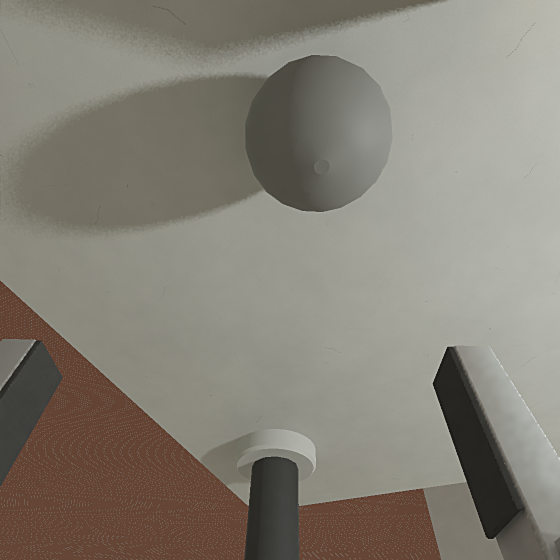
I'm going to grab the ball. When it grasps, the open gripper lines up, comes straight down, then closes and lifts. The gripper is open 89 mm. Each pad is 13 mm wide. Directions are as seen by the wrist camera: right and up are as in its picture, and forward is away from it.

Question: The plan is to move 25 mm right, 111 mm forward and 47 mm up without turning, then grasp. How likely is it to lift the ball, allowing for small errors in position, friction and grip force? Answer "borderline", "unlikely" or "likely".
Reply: unlikely

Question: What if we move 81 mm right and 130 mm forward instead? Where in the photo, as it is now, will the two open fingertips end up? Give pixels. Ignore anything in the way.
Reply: (329, 311) and (485, 313)

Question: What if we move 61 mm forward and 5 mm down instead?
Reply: (145, 340) and (373, 343)

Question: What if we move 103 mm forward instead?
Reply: (175, 316) and (352, 318)
